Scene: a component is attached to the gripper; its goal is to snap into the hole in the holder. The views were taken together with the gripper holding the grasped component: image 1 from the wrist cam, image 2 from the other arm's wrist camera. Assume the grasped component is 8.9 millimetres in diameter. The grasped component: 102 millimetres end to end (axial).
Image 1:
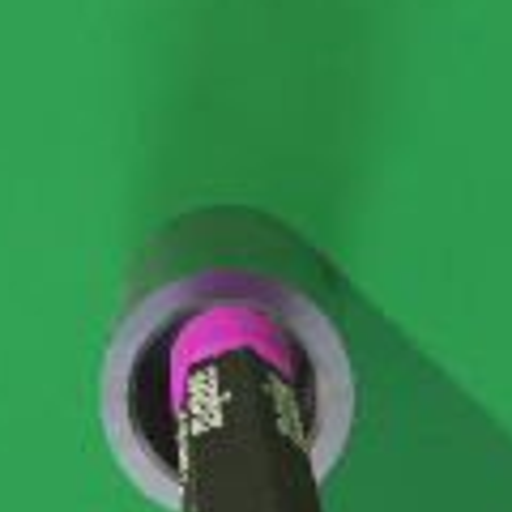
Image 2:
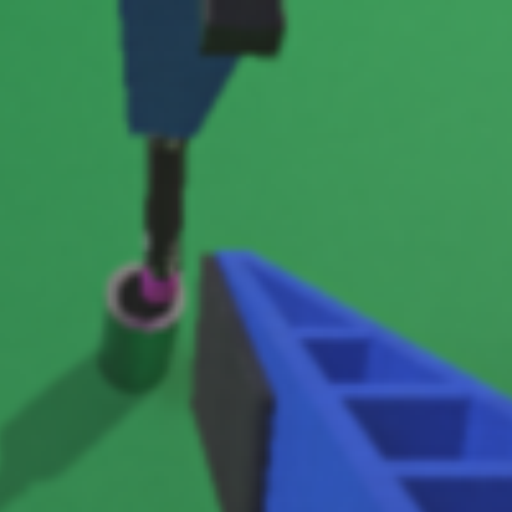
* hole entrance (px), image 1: (226, 399)
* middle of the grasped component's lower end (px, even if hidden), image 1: (229, 361)
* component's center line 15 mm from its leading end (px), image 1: (237, 424)
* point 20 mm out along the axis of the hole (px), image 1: (226, 463)
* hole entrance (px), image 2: (145, 295)
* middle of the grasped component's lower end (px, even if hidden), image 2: (161, 289)
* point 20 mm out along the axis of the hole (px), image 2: (153, 250)
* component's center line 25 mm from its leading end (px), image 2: (163, 235)
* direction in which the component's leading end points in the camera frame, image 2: [0.09, 0.46, 0.88]
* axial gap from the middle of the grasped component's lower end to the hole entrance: 3.3 mm
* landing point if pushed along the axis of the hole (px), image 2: (159, 296)
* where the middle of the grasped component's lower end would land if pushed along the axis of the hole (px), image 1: (229, 352)
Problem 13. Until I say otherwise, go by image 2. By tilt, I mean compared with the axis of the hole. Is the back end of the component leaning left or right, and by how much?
Left, 5°
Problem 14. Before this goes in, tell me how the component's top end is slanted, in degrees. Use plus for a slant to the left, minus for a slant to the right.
+5°
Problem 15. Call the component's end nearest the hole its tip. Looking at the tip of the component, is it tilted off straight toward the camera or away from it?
Away
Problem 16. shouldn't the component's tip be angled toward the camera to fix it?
yes
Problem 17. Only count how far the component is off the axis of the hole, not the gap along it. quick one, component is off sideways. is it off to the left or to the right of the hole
to the right
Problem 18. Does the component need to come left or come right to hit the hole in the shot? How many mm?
Left, 3.6 mm
